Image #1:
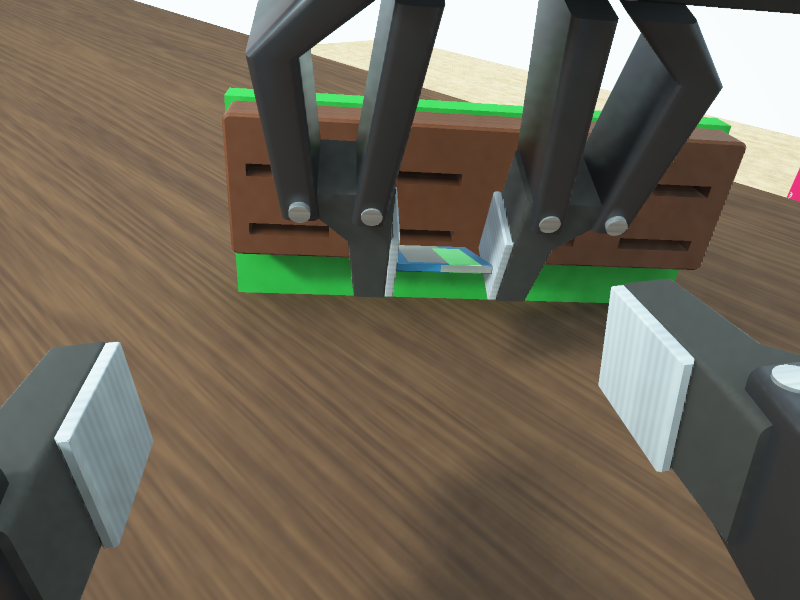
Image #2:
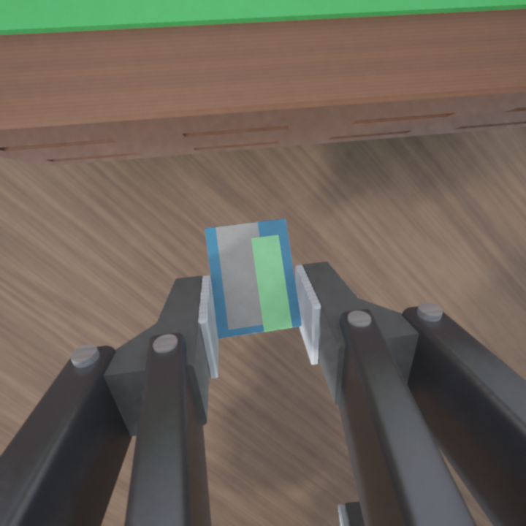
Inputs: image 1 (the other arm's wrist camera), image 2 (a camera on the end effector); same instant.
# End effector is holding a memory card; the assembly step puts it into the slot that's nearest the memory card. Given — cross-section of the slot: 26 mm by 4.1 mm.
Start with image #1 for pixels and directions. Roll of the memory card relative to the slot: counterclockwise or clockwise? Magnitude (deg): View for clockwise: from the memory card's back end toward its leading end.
0°
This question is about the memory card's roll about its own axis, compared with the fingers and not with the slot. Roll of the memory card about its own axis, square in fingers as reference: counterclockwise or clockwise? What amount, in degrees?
0°
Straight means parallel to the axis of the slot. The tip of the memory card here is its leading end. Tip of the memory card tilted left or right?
Left
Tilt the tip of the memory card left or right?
Right
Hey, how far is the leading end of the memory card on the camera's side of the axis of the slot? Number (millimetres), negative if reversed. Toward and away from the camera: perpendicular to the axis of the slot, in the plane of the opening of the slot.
6.5
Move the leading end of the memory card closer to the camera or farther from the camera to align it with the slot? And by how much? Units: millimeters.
6.5 mm farther
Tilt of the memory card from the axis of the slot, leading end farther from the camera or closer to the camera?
farther
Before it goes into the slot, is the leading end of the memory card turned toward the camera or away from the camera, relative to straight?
away
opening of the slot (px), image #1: (415, 235)
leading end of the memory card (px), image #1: (425, 249)
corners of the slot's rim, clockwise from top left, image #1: (377, 228), (454, 231), (453, 242), (376, 239)
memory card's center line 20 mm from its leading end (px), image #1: (436, 260)
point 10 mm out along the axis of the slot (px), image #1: (418, 248)
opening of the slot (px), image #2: (236, 145)
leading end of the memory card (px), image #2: (245, 223)
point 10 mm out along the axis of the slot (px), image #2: (240, 179)
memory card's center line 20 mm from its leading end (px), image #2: (254, 290)
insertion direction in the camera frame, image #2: [-0.09, -0.98, -0.20]
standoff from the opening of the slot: 23.4 mm
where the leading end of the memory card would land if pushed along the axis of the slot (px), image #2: (236, 141)
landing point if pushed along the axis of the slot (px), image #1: (417, 216)
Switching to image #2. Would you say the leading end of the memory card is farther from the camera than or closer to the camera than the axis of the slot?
closer
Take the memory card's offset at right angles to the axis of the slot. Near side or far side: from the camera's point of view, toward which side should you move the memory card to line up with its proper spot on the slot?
Far side
